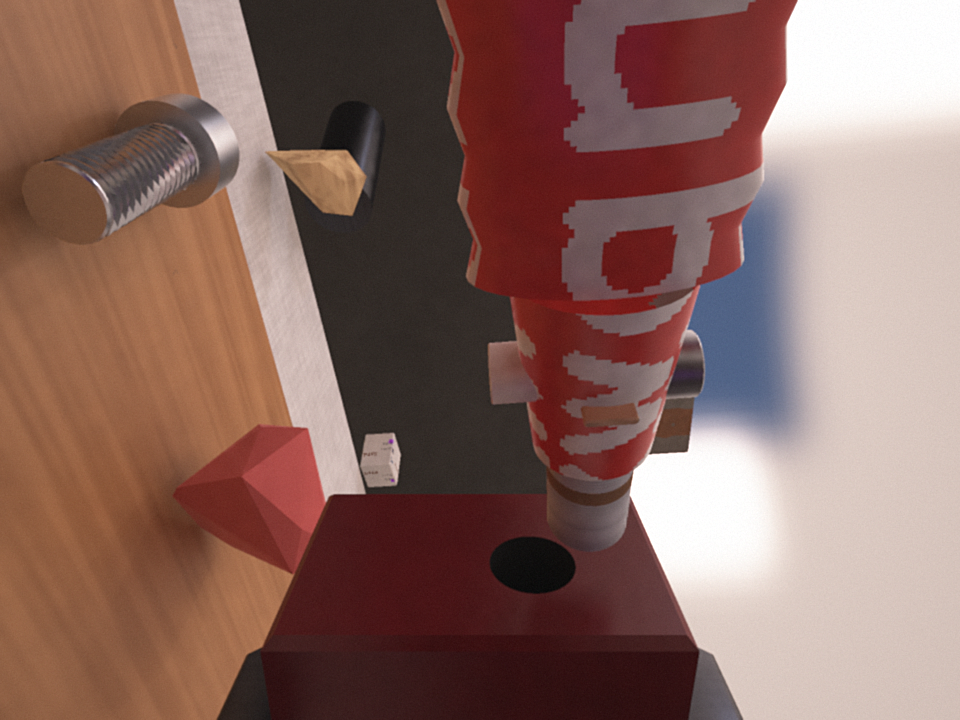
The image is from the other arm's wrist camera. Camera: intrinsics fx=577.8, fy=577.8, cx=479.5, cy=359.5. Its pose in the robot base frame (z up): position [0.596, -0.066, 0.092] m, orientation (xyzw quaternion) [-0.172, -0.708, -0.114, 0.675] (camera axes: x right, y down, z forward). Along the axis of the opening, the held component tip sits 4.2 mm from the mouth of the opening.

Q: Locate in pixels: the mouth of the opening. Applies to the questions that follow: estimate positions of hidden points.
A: (532, 563)
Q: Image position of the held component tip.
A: (586, 518)
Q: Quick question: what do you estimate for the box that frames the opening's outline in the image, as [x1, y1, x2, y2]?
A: [489, 536, 575, 593]
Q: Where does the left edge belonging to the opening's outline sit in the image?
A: (489, 558)
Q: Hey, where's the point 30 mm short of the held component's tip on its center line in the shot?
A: (612, 120)
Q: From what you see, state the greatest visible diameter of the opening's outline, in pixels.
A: 86 px
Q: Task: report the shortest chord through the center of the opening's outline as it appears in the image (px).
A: 57 px
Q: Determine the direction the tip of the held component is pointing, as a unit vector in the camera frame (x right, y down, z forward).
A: [0.08, 0.75, 0.65]
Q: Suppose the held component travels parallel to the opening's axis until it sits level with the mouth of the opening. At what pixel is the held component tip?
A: (582, 562)
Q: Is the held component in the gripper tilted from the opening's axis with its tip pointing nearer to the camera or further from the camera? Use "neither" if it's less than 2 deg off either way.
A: Further
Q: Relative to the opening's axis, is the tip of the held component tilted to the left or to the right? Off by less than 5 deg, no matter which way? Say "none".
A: none
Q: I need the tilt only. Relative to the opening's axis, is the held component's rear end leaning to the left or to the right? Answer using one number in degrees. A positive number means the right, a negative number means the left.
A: -1
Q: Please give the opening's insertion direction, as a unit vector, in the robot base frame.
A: [0.07, 0.99, -0.09]
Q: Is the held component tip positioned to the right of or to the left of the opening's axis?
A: Right
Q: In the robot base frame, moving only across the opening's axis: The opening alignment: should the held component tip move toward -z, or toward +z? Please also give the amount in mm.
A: -z, 4 mm
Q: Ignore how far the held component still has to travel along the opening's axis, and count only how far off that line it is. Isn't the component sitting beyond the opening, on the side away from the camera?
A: Yes
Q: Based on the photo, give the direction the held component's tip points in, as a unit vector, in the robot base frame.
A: [-0.30, 0.95, -0.01]
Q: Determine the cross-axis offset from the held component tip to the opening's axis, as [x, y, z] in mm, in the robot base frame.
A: [0.1, -0.4, -4.0]
